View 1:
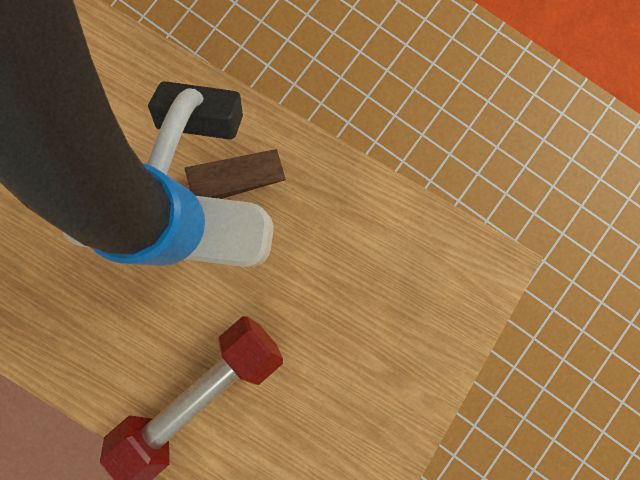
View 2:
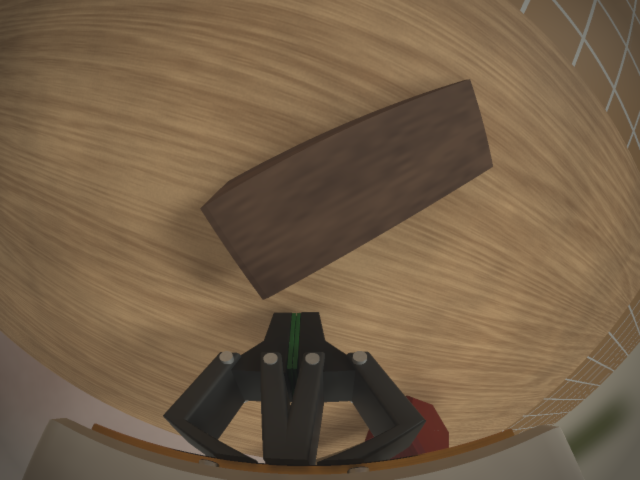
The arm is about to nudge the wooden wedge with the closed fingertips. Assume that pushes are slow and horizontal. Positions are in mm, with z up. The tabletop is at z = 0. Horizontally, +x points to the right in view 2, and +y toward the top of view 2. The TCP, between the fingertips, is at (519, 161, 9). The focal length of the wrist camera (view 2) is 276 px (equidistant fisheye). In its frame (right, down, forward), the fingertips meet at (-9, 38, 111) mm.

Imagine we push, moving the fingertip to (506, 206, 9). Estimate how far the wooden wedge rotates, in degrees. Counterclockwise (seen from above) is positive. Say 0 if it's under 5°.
-25

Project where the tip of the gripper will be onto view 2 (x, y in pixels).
(253, 233)

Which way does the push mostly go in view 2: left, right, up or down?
up

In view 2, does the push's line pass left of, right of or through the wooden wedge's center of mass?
Left of it
